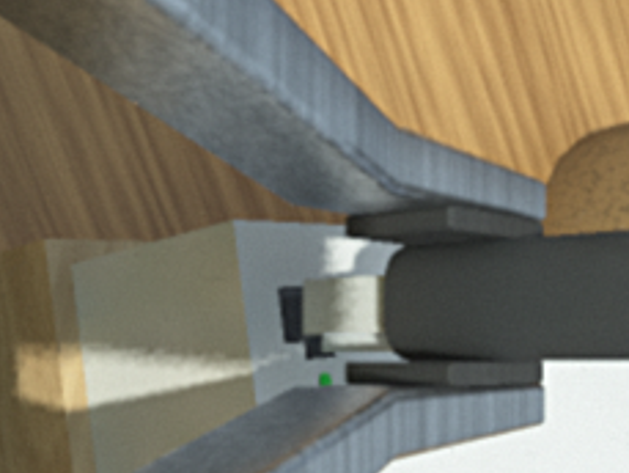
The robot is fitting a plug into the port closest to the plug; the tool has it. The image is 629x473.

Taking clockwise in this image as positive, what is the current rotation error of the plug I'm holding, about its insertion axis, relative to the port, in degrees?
+4°

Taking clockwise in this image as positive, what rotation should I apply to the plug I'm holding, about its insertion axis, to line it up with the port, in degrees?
-4°

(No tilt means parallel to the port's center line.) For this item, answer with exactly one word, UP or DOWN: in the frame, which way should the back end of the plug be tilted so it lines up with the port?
UP

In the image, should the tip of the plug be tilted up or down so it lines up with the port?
down

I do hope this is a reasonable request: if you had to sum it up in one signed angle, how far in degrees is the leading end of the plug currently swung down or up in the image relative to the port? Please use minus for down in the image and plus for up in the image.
+6°

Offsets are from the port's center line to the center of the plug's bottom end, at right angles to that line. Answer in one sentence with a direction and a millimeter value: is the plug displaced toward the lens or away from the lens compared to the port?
It is displaced 1.8 mm away from the lens.
